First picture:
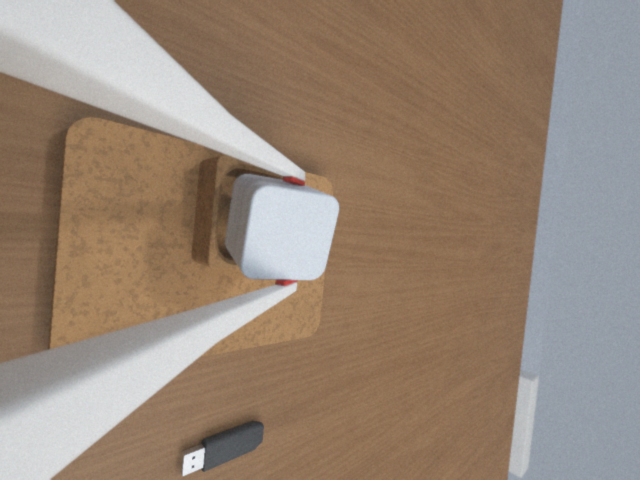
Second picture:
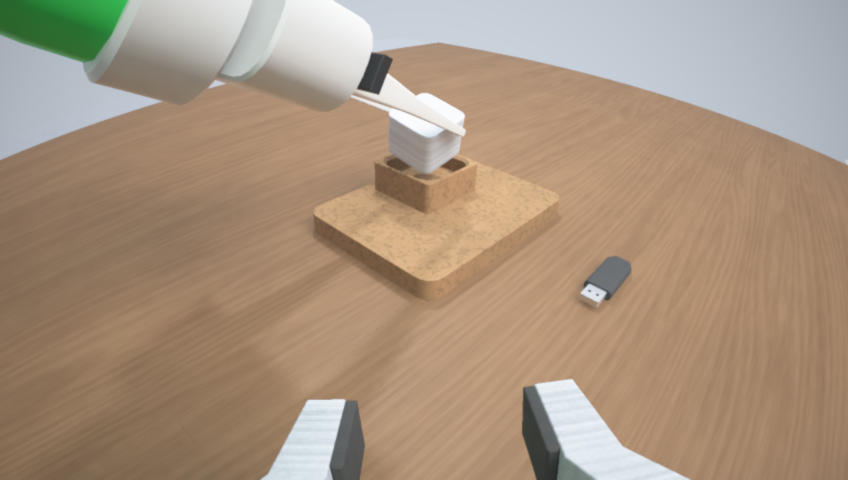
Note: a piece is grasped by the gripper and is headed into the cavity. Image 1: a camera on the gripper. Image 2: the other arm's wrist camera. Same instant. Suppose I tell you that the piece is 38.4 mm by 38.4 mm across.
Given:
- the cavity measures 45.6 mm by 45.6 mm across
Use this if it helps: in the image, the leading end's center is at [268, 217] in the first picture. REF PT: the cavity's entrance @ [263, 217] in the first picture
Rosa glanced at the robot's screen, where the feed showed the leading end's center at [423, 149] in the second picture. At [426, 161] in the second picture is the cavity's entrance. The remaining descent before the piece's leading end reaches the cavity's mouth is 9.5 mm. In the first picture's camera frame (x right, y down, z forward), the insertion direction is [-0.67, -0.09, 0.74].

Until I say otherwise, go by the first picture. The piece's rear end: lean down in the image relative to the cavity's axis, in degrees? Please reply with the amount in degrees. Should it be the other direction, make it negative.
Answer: 14
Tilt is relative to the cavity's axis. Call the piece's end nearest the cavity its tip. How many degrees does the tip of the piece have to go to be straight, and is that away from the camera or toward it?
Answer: 13°, toward the camera
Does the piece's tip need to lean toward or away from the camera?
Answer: It needs to lean toward the camera.
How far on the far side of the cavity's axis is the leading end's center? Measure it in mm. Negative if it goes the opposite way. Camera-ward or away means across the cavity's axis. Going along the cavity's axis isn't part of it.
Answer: -3
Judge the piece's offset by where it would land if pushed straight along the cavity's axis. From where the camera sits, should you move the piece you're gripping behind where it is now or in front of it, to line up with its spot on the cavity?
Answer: Behind
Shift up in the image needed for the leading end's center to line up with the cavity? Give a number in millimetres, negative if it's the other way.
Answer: 0
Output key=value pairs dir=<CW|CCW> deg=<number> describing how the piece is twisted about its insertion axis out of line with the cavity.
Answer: dir=CCW deg=2
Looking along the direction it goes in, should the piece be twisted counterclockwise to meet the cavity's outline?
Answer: No.
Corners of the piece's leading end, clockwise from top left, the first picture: [236, 172], [310, 185], [295, 255], [224, 251]
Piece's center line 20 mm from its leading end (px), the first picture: [283, 229]
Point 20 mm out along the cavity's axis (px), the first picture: [286, 219]
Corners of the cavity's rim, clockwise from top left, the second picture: [380, 160], [424, 144], [471, 162], [428, 181]
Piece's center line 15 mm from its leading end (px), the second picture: [425, 133]
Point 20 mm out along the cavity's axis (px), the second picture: [427, 134]
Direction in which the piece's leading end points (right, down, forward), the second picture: [-0.06, 0.63, 0.78]
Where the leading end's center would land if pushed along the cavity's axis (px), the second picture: [423, 162]
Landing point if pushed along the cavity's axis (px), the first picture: [258, 217]
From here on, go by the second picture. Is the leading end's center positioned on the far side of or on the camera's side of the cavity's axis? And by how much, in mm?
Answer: 2 mm to the camera's side
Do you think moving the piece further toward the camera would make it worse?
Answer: Yes
